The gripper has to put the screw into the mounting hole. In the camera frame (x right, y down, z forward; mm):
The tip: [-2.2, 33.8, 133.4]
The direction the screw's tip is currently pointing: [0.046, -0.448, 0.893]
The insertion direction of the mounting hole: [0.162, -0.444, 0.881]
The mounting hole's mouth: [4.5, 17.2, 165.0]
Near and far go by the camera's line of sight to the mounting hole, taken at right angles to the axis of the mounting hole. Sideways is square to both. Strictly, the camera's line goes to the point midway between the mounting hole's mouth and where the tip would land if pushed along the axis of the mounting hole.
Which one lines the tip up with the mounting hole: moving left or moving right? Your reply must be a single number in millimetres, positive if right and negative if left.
+0.7
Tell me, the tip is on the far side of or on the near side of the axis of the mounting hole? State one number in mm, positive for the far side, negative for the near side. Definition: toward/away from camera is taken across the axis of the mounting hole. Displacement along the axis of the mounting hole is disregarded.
+0.7
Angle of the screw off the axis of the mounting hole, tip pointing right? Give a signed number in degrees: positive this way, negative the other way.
-7
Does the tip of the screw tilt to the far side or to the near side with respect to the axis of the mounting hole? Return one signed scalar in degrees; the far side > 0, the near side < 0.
+1
